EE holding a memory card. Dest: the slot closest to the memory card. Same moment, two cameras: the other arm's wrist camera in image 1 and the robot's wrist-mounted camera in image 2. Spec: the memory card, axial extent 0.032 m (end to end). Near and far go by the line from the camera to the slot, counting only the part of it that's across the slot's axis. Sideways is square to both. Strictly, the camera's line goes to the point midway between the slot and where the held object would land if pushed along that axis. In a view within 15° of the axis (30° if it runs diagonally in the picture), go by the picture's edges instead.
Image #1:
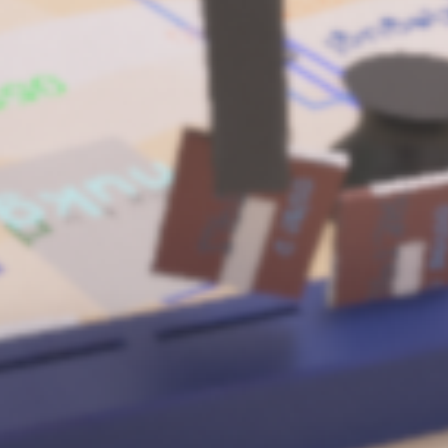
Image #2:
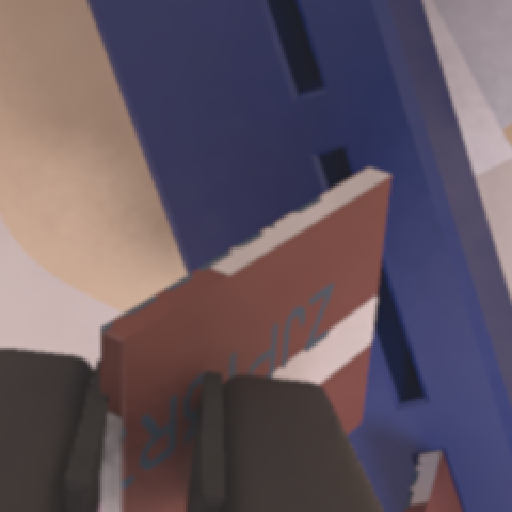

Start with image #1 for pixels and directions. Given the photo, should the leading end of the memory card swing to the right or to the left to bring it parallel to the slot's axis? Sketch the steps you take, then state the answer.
Leading end at (225, 282)
20 mm back along its center line: (249, 199)
If it were straight, that would be at (232, 168)
The difference has a component of 19.1 px to the right
At about 6.75 px/mm, that's 19.1 / 6.75 = 2.8 mm
Its tail end leans asin(2.8 / 20) = 8° that way, so its leading end points to the left
Answer: Right
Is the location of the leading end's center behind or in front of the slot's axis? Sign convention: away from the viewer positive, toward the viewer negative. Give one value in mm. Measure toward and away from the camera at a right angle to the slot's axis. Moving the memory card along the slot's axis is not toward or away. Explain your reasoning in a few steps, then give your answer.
Image #1: leading end at (225, 282), slot at (228, 321)
Image #2: leading end at (366, 300), slot at (371, 281)
Let g be the gap along the axis, d the offset away from image #1's camera, and s the offset to the right in image #1
s ≈ -0.8 mm
In image #1 it looks 6.0 mm out along the axis: 0.85 g + 0.53 d = 6.0
In image #2 it looks 0.3 mm across the axis (right is positive): 0.95 d + 0.3 s = 0.3
Solving: g = 6.7 mm, d = 0.6 mm
Answer: 0.6
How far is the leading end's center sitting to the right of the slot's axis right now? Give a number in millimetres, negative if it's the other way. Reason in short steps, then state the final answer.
Leading end at (225, 282), slot at (228, 321)
Gap along the axis ≈ 6.7 mm
Pushed straight in, it lands at (223, 319)
Its miss has a component of 5.0 px to the left
Scale that way ≈ 6.35 px/mm
Offset = 5.0 / 6.35 = 0.8 mm
Answer: -0.8
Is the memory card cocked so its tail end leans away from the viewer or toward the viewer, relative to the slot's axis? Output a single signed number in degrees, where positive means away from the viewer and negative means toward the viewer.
-20
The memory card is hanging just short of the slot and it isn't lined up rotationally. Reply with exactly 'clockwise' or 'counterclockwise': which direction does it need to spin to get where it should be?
counterclockwise
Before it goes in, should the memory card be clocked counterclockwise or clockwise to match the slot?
counterclockwise
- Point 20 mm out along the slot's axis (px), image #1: (235, 209)
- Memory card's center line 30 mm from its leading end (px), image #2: (131, 475)
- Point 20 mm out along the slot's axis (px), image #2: (325, 370)
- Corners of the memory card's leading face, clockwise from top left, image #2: (369, 166), (392, 174), (362, 421), (342, 412)
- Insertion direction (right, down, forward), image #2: [0.23, -0.33, 0.92]
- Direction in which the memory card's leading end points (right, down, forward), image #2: [0.57, -0.37, 0.74]
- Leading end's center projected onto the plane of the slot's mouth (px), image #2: (379, 274)
